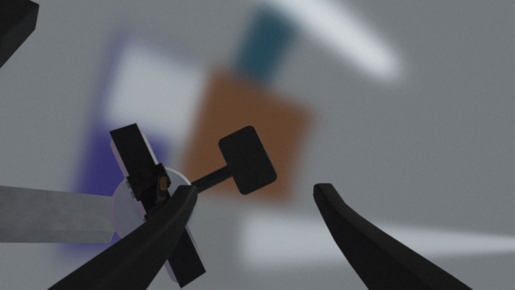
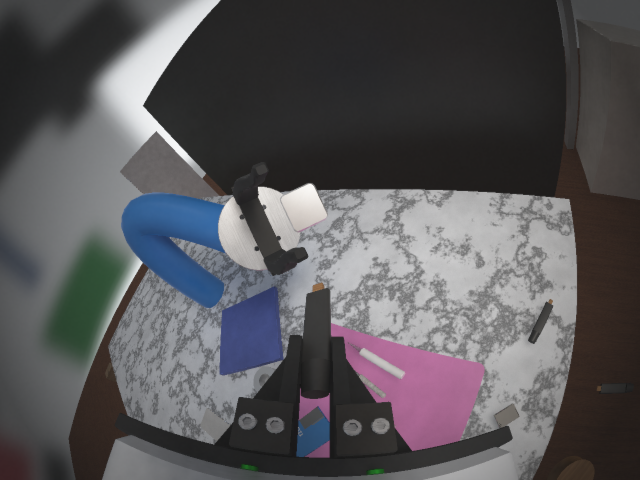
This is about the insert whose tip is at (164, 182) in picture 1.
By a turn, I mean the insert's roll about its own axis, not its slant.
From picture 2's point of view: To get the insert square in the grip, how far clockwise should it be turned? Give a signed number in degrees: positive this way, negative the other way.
24
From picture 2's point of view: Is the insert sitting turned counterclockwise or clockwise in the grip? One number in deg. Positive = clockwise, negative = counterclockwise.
-24
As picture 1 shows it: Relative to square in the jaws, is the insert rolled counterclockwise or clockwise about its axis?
clockwise
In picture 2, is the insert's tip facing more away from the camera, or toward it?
away
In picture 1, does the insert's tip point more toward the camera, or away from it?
toward
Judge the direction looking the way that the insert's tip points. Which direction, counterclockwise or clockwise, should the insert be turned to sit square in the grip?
clockwise
